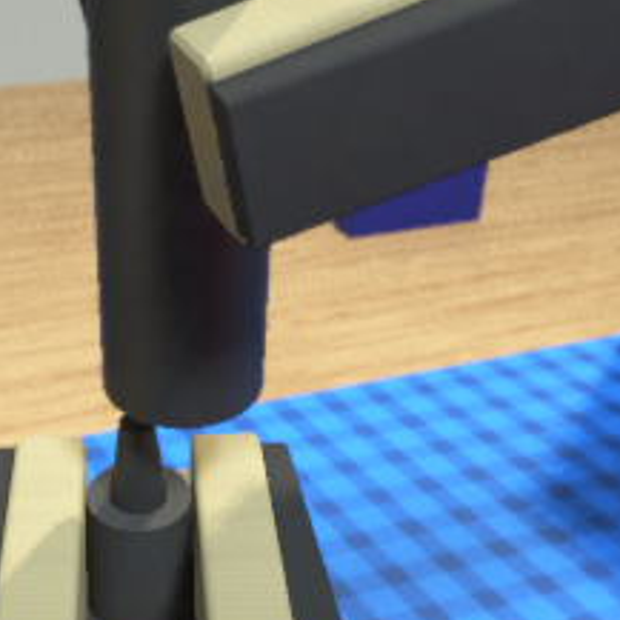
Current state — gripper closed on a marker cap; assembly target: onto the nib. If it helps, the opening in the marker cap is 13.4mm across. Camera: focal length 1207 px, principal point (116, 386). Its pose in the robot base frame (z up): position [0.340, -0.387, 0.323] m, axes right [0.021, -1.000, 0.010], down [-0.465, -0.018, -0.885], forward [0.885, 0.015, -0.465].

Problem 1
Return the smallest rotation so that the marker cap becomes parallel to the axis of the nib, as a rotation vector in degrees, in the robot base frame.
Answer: [0, 0, 0]
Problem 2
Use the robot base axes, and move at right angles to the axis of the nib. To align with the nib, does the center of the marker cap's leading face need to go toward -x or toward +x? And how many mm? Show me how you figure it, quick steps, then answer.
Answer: Move to the right ≈ -4.5 mm, along [-0.01, -1.00, 0.03]
Move further from the camera ≈ -1.8 mm, along [0.99, 0.00, 0.16]
x: -4.5 × -0.01 + -1.8 × 0.99 = -1.7 mm
Answer: -x, 1.7 mm
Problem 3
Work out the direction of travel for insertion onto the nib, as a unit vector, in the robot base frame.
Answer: [0.16, -0.03, -0.99]
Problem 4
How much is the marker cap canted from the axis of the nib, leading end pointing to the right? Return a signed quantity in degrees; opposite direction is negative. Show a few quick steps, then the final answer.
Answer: Leading end at (182, 381)
20 mm back along its center line: (183, 195)
If it were straight, that would be at (184, 196)
The difference has a component of 0.5 px to the left
At about 11.53 px/mm, that's 0.5 / 11.53 = 0.0 mm
Its rear end leans asin(0.0 / 20) = 0° that way
Answer: 0
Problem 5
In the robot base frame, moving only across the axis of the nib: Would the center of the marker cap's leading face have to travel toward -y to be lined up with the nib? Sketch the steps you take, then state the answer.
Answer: Move to the right ≈ -4.5 mm, along [-0.01, -1.00, 0.03]
Move further from the camera ≈ -1.8 mm, along [0.99, 0.00, 0.16]
y: -4.5 × -1.0 + -1.8 × 0.0 = 4.5 mm
Answer: No
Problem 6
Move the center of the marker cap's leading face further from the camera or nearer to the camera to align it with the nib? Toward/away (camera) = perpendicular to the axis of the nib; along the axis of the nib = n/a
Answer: Nearer
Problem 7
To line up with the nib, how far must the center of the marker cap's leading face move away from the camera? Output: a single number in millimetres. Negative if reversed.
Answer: -1.8
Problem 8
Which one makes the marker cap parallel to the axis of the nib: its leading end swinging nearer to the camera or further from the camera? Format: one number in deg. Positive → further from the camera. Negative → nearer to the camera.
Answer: 0
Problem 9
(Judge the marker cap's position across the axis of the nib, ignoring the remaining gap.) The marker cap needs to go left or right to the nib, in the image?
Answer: Left
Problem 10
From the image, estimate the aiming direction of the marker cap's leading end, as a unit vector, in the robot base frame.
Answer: [0.15, -0.03, -0.99]
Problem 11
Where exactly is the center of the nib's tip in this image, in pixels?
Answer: (136, 421)
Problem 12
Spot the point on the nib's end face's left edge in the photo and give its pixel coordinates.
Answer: (118, 421)
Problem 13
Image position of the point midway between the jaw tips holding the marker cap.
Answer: (150, 83)
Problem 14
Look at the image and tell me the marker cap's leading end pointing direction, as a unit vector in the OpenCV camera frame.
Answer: [0.03, 0.81, 0.59]
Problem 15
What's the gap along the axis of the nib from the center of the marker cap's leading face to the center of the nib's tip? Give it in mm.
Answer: 3.5 mm
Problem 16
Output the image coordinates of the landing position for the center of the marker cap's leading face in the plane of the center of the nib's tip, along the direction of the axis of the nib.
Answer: (182, 410)
